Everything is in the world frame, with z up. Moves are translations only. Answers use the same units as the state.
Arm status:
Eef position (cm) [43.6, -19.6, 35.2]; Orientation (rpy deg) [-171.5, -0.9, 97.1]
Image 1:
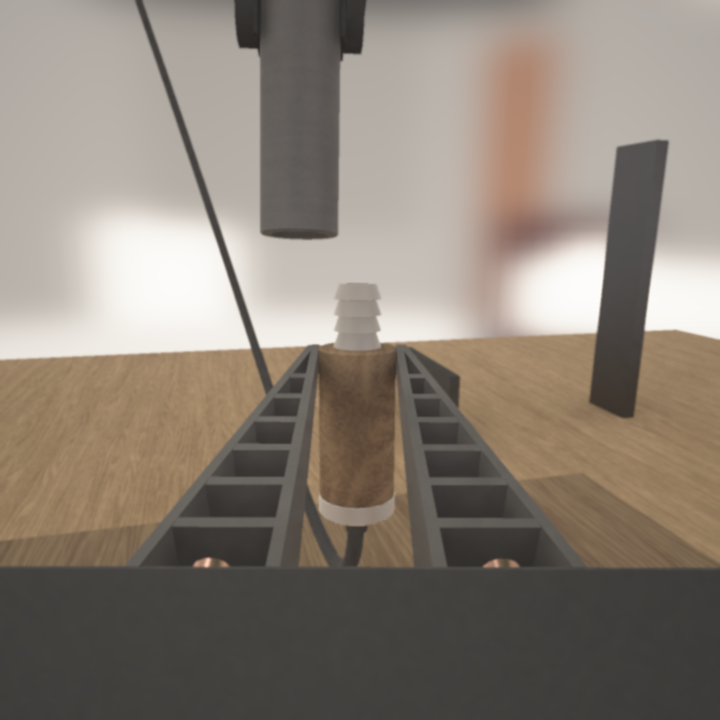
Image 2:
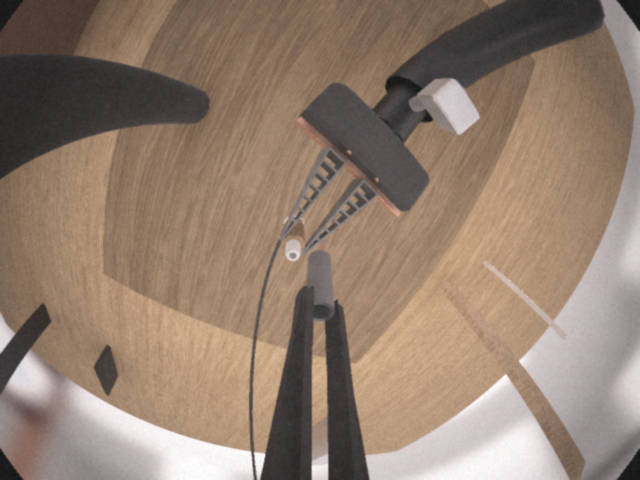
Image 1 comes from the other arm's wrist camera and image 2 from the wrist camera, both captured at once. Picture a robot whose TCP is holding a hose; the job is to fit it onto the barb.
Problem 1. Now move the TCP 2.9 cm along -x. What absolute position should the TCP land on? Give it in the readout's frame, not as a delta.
[40.7, -19.6, 35.2]
